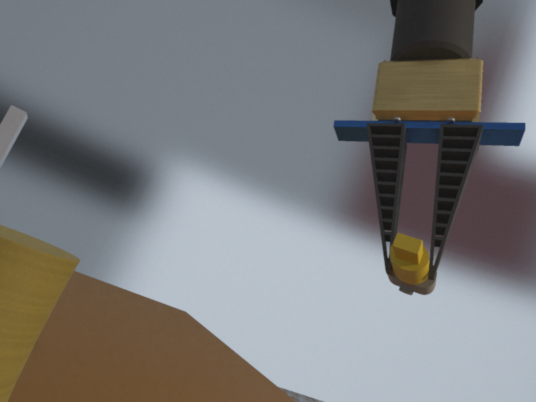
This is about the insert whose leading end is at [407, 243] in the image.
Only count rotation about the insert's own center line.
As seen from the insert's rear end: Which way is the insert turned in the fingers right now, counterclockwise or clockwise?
counterclockwise
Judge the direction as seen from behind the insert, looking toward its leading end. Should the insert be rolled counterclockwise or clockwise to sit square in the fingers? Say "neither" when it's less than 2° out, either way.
clockwise
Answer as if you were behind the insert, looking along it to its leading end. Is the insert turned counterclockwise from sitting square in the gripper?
yes
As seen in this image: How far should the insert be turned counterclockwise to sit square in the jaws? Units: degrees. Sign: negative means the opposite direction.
13
